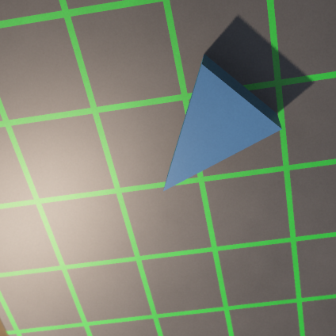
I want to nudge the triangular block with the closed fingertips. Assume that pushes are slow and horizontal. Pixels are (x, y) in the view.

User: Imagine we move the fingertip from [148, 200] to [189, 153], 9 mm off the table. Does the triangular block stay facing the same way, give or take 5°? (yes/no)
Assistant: yes
